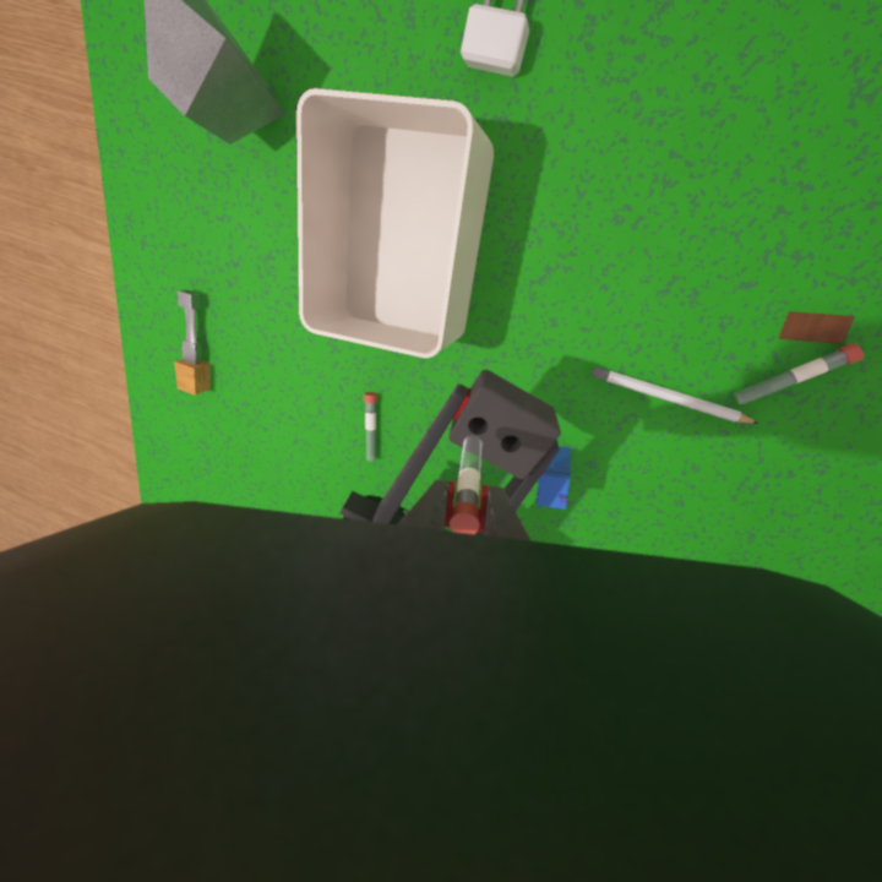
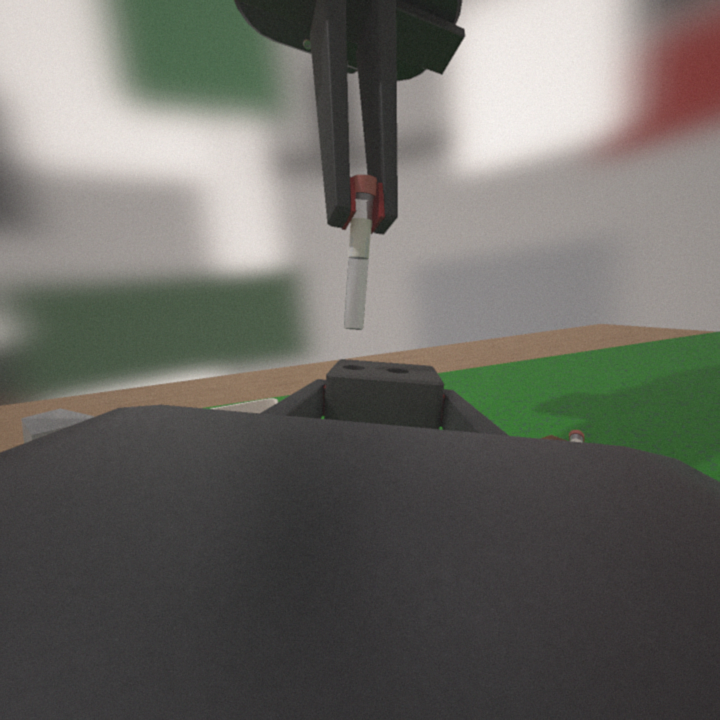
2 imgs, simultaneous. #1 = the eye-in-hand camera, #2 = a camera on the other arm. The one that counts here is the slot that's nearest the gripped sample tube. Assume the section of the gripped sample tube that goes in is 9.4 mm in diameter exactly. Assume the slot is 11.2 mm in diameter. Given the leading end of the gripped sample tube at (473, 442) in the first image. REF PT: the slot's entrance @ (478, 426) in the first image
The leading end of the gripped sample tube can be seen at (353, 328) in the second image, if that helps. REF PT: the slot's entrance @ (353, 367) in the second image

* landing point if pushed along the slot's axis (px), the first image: (475, 426)
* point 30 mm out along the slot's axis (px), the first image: (474, 452)
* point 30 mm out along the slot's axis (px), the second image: (357, 305)
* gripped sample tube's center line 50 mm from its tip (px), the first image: (467, 499)
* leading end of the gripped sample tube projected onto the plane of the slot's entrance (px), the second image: (351, 367)

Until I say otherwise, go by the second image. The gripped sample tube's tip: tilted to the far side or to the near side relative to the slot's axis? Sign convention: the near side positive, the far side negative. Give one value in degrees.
0
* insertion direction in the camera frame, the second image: [-0.06, 0.98, 0.18]

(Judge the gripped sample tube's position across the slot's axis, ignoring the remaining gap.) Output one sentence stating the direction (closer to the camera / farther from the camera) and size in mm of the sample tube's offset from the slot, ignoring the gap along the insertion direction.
The sample tube is 1 mm closer to the camera.

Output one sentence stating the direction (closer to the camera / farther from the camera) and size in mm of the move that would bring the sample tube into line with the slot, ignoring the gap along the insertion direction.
Move it 1 mm farther from the camera.

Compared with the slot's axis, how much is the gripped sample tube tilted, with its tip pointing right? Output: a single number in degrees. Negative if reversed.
-1
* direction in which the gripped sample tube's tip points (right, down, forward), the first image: [0.12, -0.47, 0.88]
